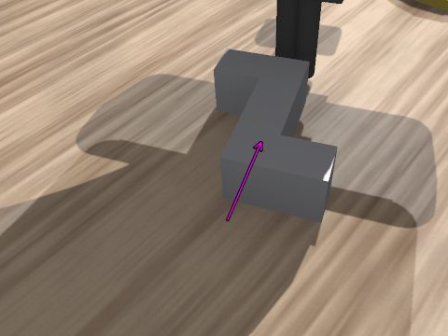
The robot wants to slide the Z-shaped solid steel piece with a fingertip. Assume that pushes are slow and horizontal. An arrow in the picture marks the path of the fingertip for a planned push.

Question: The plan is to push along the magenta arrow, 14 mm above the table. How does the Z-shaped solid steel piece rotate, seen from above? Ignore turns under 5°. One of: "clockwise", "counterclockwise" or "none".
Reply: none

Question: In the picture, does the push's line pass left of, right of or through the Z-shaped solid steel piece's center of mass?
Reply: Through it

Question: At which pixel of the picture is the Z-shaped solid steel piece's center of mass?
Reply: (269, 125)

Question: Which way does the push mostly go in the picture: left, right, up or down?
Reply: up

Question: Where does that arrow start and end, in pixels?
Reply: From (227, 219) to (260, 142)
